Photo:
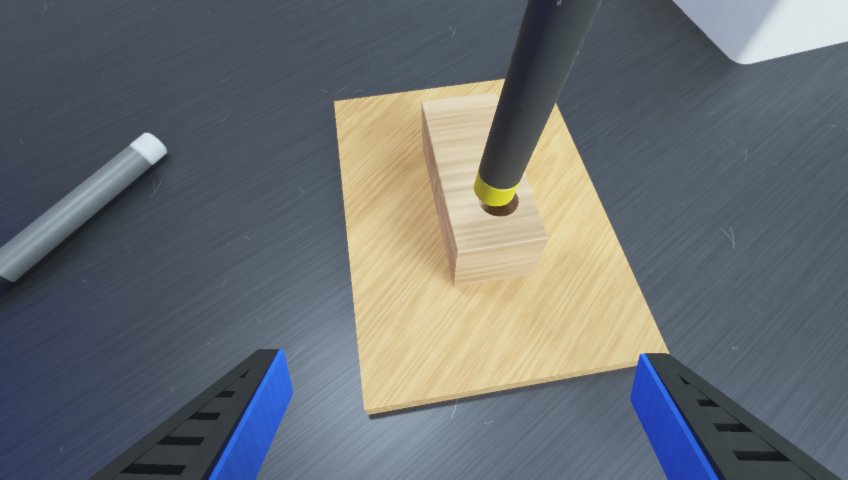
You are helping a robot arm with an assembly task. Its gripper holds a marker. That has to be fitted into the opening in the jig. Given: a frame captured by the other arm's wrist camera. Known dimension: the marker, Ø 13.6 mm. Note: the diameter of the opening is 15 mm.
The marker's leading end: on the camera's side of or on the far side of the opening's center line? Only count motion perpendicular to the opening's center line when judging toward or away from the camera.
Camera's side
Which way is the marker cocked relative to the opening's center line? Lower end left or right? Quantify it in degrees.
Left, 5°
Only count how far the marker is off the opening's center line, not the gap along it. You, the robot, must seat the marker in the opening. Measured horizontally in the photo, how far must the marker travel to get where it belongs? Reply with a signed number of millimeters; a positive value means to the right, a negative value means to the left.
+2.4 mm
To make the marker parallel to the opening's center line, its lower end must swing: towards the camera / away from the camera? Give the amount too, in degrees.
Towards, 1°
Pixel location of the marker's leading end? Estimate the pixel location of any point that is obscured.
(493, 190)
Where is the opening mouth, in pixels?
(498, 199)
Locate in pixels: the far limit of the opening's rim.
(501, 184)
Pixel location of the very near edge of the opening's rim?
(495, 216)
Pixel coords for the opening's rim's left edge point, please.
(478, 196)
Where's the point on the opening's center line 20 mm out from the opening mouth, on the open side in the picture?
(506, 165)
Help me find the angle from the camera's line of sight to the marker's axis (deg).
36°
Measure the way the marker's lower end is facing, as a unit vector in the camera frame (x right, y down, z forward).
[-0.07, 0.46, 0.88]
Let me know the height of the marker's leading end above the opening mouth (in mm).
16.8 mm
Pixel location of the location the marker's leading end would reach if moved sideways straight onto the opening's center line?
(505, 171)
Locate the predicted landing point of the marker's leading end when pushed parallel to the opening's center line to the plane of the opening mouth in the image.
(487, 218)
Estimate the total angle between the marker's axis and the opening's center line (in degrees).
5°
